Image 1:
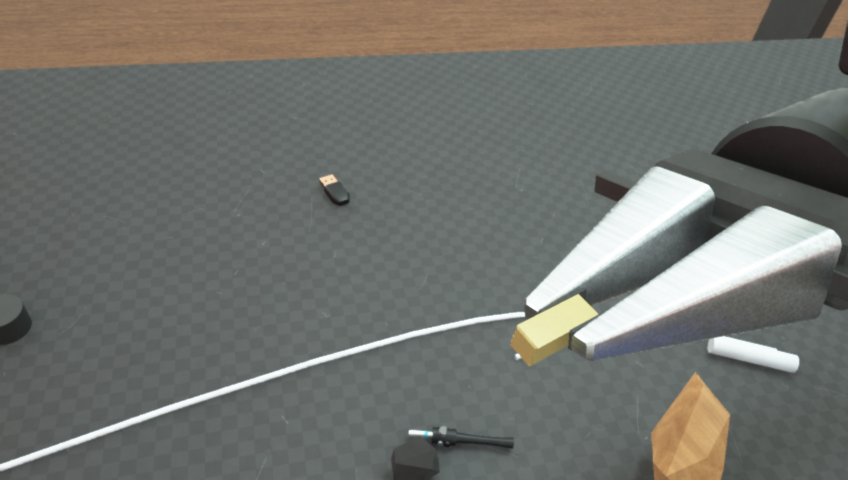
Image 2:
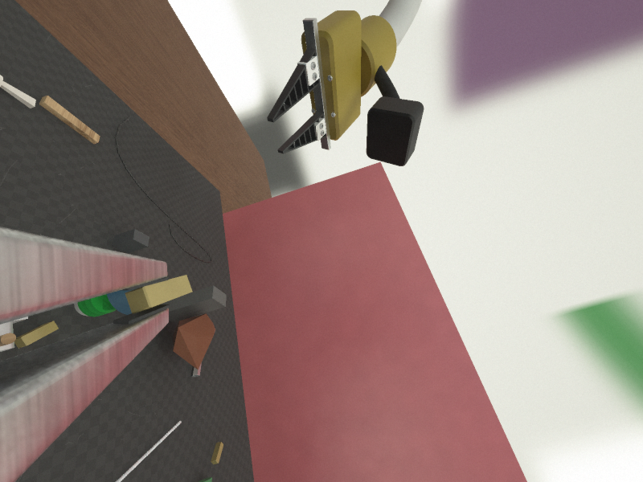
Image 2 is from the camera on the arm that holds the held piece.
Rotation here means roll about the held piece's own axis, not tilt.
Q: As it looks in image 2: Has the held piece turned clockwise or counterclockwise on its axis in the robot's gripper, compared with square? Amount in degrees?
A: 19° counterclockwise

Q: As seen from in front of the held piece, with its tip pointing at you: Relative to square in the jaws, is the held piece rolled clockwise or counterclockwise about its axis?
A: Clockwise

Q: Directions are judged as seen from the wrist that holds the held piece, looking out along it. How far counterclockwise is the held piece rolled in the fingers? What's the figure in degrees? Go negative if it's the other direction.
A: 19

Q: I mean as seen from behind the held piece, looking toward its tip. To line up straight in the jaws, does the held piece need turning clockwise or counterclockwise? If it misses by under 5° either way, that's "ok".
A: Clockwise

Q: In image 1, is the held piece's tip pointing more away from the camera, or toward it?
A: Toward
